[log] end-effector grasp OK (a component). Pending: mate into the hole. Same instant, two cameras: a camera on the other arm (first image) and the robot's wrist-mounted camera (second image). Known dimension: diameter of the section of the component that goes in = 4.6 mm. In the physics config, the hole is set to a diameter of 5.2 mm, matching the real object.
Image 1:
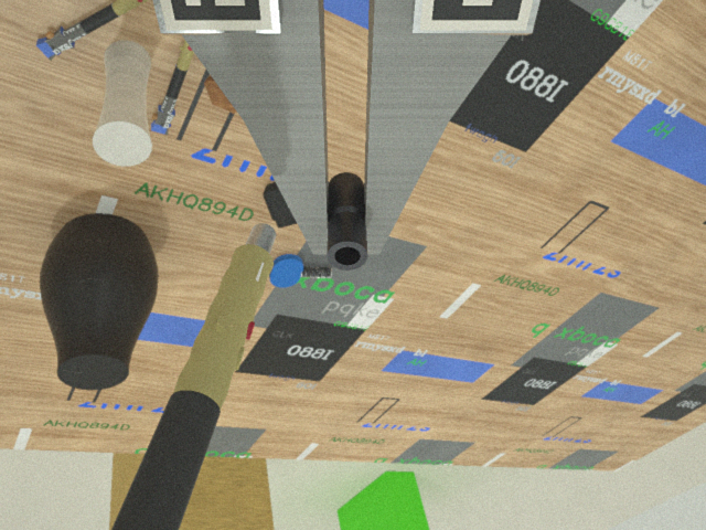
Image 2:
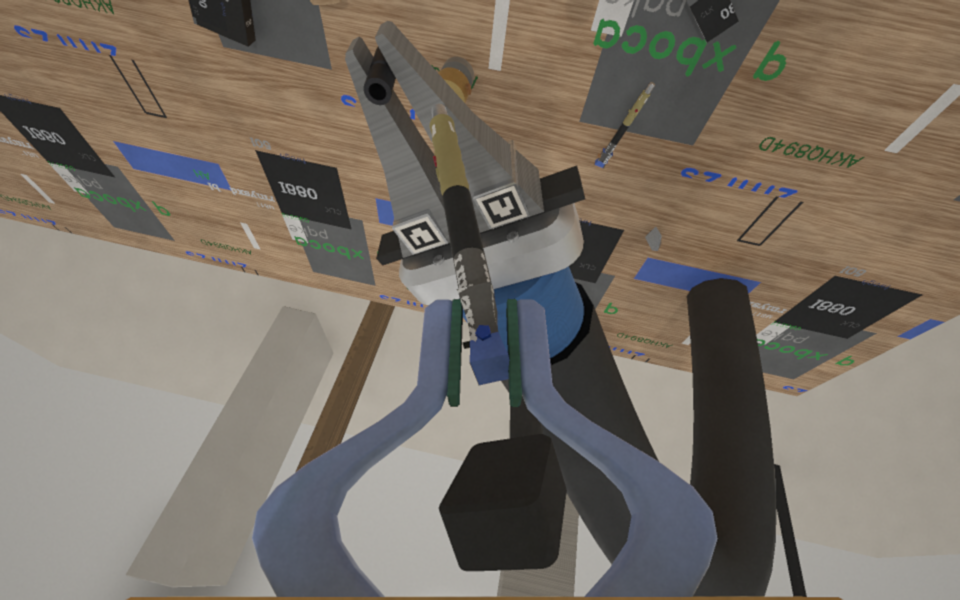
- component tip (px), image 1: (264, 232)
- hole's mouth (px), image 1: (347, 256)
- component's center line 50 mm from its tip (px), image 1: (163, 485)
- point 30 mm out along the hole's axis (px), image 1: (350, 384)
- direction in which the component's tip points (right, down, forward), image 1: [0.14, -0.65, 0.75]
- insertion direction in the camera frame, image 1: [-0.01, -0.72, 0.69]
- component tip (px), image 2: (438, 110)
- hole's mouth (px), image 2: (377, 91)
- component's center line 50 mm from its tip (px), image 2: (463, 230)
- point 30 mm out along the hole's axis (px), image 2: (359, 152)
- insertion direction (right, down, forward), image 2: [0.00, -0.82, 0.58]
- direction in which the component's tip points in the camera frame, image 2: [-0.18, -0.81, 0.55]
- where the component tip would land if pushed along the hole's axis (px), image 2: (439, 103)
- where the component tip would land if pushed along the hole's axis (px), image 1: (266, 217)
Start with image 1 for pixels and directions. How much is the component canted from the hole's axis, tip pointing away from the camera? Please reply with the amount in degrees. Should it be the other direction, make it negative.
+4
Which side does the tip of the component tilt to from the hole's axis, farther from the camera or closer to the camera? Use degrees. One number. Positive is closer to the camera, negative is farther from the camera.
-4
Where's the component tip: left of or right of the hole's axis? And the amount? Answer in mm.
left, 16.1 mm
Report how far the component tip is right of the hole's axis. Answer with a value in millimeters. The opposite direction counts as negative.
-16.1
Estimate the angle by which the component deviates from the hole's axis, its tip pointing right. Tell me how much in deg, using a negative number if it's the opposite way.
+9
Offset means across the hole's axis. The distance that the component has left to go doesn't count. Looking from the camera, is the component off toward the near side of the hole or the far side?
Near side
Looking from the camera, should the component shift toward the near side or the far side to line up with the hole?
Far side
